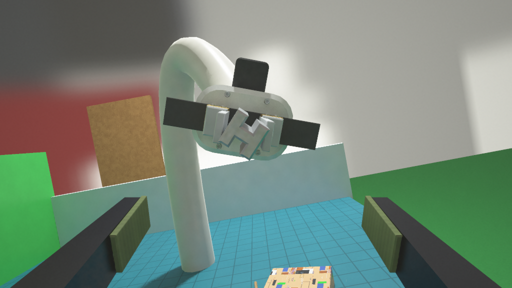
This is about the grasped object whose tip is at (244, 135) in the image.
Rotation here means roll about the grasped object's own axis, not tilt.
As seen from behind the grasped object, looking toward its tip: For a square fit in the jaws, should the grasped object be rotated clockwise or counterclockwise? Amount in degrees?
23° clockwise
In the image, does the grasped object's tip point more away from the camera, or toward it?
Toward
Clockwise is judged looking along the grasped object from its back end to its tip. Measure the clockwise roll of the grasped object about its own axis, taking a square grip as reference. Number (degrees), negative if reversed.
-23
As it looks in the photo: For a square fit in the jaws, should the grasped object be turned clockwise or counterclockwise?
Counterclockwise
